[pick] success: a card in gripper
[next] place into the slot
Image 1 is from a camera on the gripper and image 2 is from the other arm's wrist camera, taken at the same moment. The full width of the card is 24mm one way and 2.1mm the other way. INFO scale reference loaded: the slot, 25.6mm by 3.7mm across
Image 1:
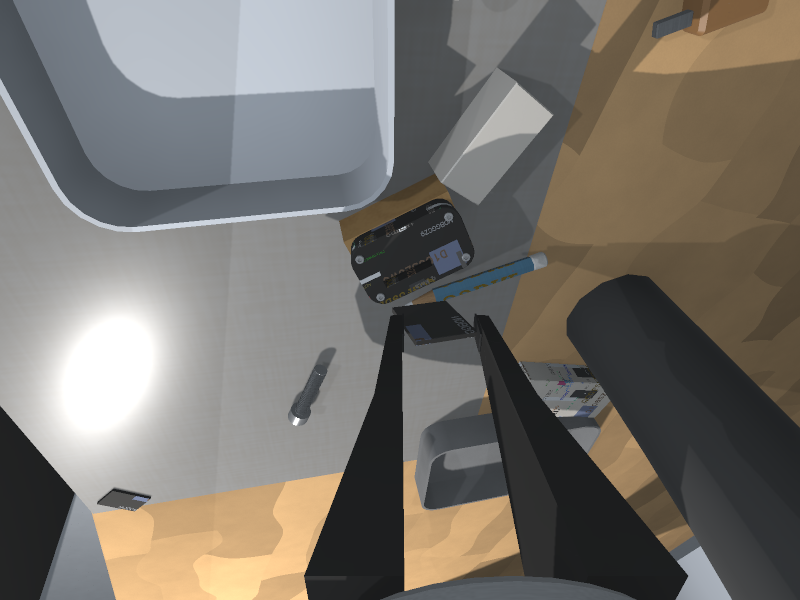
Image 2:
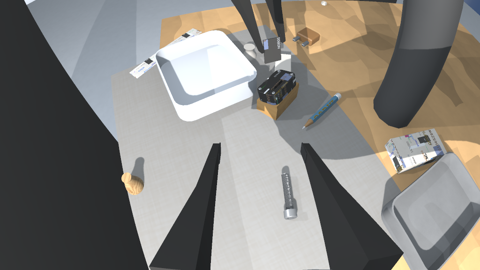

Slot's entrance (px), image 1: (408, 273)
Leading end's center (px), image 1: (419, 306)
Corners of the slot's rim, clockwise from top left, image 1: (383, 281), (429, 259), (432, 265), (386, 287)
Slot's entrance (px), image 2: (277, 84)
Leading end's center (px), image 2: (273, 61)
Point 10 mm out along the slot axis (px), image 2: (276, 79)
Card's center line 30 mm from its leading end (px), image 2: (271, 39)
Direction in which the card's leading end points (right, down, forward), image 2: [0.11, 0.78, 0.62]
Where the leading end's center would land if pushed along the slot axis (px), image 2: (277, 84)
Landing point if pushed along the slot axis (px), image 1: (408, 271)
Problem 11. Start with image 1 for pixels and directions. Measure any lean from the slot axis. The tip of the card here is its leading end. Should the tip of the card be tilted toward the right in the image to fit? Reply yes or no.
yes
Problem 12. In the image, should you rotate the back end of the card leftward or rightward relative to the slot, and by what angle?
Leftward, 12°
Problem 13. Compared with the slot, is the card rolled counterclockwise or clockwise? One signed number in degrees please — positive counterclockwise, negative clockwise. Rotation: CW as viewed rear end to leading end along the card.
-25
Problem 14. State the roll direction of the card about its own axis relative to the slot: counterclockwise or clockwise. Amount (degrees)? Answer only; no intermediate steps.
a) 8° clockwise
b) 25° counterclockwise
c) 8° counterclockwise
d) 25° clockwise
d
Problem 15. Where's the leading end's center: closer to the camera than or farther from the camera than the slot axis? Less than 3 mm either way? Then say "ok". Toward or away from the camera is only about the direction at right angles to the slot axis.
ok
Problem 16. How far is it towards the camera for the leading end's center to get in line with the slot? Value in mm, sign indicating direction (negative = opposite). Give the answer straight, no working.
-0.9
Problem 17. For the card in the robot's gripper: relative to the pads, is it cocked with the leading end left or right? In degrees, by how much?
Left, 16°
